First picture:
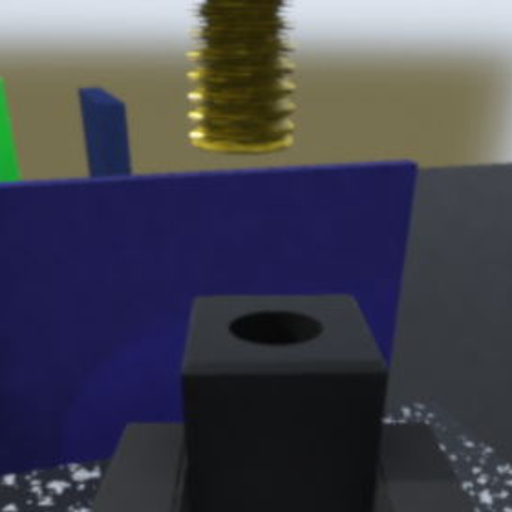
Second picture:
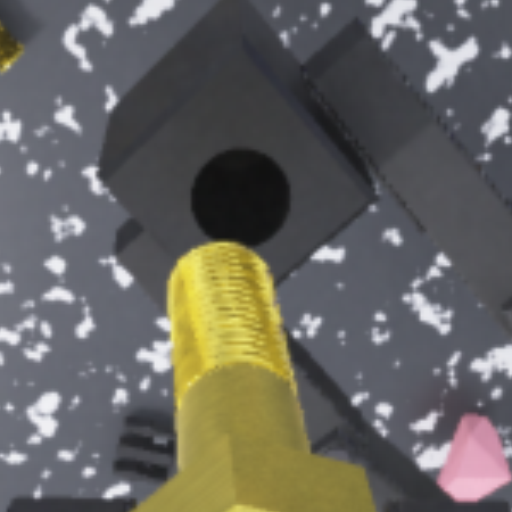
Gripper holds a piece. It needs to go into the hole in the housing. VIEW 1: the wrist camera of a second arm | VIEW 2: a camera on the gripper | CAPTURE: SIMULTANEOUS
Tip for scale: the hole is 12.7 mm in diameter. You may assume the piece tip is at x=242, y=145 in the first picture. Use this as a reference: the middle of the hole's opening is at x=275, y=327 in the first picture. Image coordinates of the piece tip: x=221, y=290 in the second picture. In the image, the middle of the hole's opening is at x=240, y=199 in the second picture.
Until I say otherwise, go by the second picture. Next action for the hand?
Swing the piece's tail end 2° left and 2° toward the camera, pivoting on its leading end. Move the piece 3.0 mm right and 3.0 mm toward the camera. Then guide it straight in.
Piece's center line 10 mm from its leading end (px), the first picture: x=241, y=40
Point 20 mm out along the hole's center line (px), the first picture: x=278, y=164
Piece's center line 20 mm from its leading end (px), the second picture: x=232, y=372
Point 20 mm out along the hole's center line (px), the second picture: x=245, y=255
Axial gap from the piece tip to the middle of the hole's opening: 22.1 mm
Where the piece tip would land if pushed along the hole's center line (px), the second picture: x=218, y=224
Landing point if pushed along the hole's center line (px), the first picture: x=244, y=328
